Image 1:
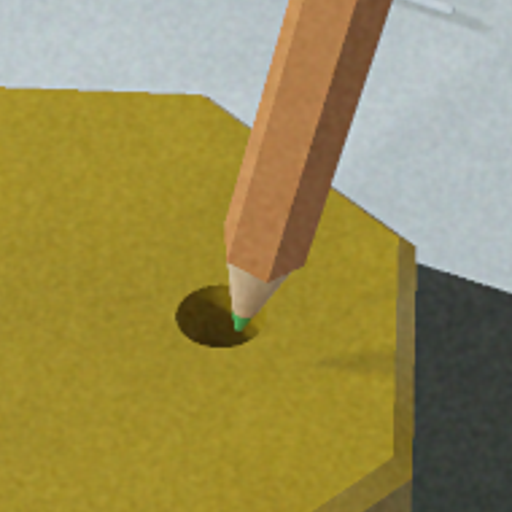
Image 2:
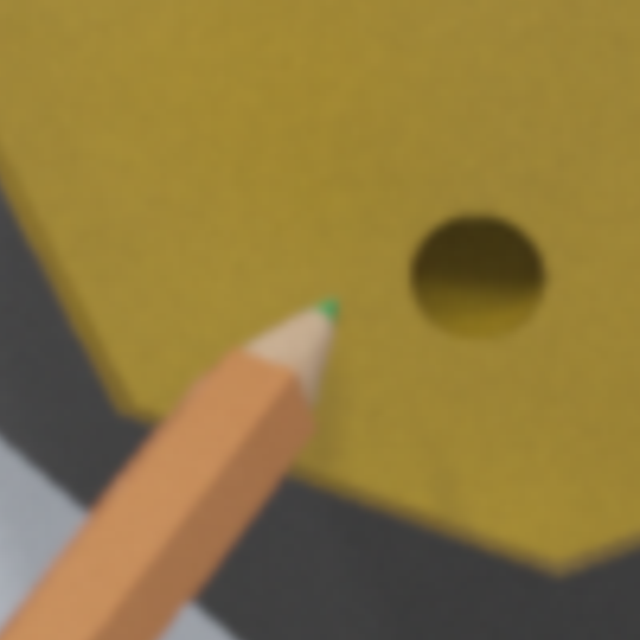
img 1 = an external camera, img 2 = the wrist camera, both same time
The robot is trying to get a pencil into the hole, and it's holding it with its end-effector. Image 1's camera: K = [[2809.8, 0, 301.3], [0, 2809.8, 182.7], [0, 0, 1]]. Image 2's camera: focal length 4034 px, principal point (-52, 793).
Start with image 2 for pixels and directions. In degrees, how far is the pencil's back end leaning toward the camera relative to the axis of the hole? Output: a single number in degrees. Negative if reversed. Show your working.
Leading end at (333, 303)
30 mm back along its center line: (143, 552)
If it were straight, that would be at (280, 519)
The difference has a component of 68.7 px away from the camera
At about 16.22 px/mm, that's 68.7 / 16.22 = 4.2 mm
Its back end leans asin(4.2 / 30) = 8° that way, so its leading end points toward the camera
Answer: -8
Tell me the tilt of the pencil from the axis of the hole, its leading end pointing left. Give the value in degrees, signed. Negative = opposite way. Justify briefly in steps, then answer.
Leading end at (333, 303)
30 mm back along its center line: (143, 552)
If it were straight, that would be at (280, 519)
The difference has a component of 130.3 px left
At about 18.19 px/mm, that's 130.3 / 18.19 = 7.2 mm
Its back end leans asin(7.2 / 30) = 14° that way, so its leading end points right
Answer: -14
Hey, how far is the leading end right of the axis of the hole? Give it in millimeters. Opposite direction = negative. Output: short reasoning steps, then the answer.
Leading end at (333, 303), hole at (477, 277)
Gap along the axis ≈ 6.4 mm
Pushed straight in, it lands at (343, 262)
Its miss has a component of 134.0 px left
Scale that way ≈ 16.16 px/mm
Offset = 134.0 / 16.16 = 8.3 mm
Answer: -8.3
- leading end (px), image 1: (239, 327)
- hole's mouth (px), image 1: (221, 316)
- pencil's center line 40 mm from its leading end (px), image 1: (324, 50)
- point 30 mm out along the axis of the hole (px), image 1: (219, 63)
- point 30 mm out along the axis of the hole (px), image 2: (442, 486)
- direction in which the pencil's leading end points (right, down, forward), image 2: [0.42, -0.55, 0.72]
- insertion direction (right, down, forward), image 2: [0.18, -0.50, 0.85]
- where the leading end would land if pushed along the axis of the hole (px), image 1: (239, 378)
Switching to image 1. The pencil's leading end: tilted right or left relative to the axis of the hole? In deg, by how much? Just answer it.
left, 10 degrees
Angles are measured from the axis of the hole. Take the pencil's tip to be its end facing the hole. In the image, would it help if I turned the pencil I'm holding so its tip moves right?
Yes
